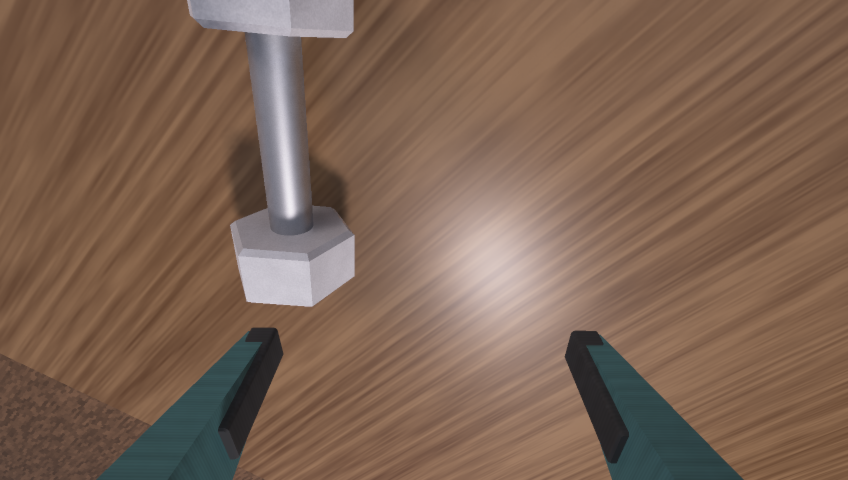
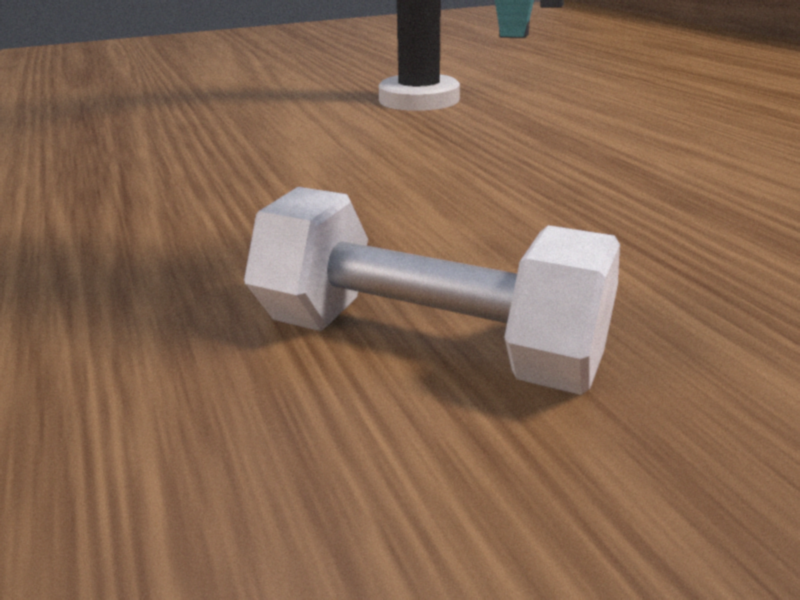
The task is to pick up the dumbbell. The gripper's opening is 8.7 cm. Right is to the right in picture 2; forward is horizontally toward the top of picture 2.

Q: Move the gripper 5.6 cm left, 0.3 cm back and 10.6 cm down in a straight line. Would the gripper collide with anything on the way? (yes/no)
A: yes
